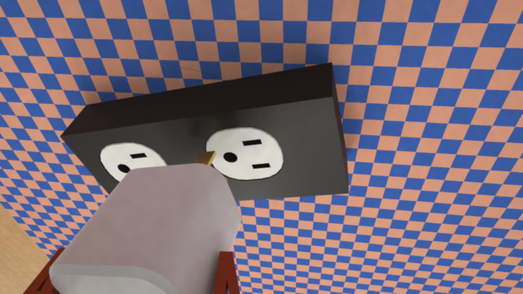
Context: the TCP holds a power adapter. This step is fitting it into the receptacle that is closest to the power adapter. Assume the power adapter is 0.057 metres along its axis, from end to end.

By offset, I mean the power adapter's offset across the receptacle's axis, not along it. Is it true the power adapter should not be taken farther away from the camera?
Yes
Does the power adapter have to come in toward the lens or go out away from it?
in
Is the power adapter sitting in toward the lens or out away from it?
out
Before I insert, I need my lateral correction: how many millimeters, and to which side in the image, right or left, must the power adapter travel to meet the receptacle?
14.2 mm, right
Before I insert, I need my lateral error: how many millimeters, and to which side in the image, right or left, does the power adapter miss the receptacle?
14.2 mm, left
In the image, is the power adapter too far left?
Yes
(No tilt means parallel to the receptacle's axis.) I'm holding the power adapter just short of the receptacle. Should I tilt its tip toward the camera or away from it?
Toward the camera.
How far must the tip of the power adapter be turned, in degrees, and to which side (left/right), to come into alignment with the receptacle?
7 degrees, left
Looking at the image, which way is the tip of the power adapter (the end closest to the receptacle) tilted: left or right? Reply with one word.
right
